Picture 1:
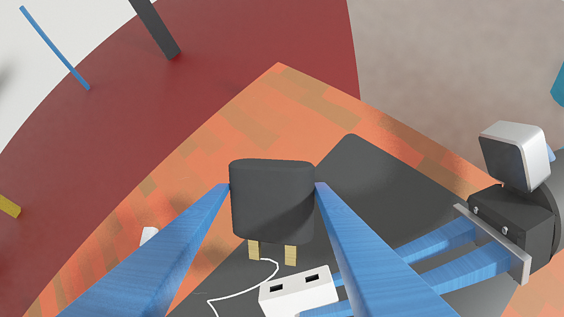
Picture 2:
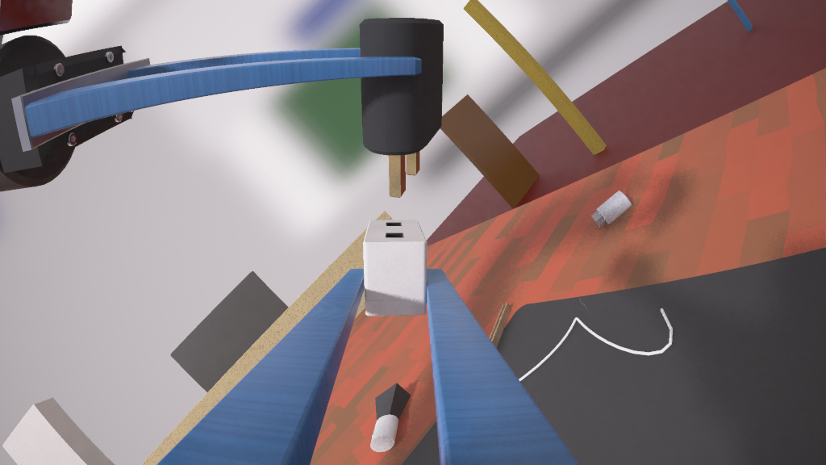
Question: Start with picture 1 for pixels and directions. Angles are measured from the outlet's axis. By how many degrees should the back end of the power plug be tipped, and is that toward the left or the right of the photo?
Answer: 17°, toward the left.
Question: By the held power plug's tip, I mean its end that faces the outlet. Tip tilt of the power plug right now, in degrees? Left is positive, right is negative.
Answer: +17°
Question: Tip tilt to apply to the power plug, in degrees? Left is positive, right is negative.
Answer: -17°
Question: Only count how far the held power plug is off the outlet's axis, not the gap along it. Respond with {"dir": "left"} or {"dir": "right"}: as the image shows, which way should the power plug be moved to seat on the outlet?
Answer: {"dir": "right"}
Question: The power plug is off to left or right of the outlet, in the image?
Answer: Left
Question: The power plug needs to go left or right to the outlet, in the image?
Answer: Right
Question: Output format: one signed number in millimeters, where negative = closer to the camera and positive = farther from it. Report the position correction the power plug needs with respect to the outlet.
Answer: -6
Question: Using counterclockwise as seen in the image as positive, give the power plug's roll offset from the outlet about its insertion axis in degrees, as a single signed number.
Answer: -17
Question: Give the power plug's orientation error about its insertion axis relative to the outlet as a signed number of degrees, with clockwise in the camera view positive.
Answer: 17°
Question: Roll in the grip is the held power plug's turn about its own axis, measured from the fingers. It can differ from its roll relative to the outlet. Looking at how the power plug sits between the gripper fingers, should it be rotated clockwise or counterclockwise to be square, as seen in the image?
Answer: Counterclockwise
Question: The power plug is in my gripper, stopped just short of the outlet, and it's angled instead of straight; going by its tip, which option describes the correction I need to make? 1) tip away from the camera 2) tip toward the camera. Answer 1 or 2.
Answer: 2
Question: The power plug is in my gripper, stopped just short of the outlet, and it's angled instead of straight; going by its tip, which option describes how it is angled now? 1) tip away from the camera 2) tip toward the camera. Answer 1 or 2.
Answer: 1
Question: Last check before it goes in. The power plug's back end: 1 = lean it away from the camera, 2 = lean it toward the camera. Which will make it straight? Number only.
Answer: 1
